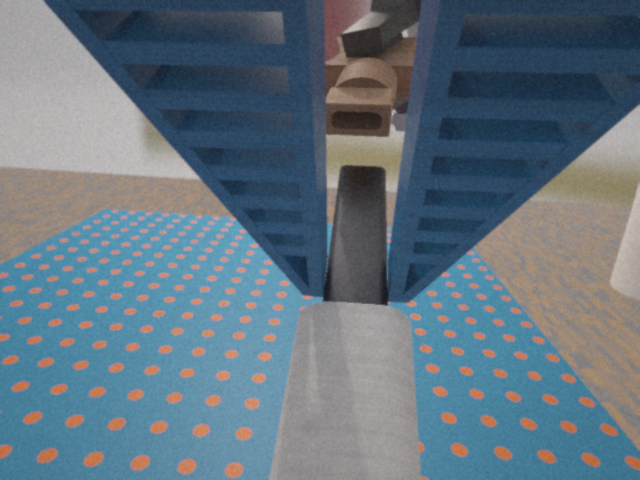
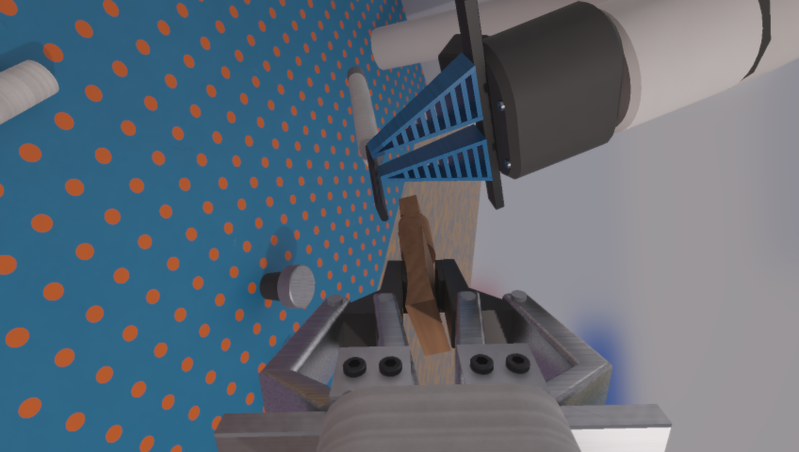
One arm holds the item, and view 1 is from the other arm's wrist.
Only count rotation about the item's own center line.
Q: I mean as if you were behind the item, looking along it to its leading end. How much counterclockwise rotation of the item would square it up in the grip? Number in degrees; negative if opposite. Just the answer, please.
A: -13
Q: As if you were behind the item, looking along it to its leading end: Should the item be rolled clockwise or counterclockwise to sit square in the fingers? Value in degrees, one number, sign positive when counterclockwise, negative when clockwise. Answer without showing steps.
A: -13
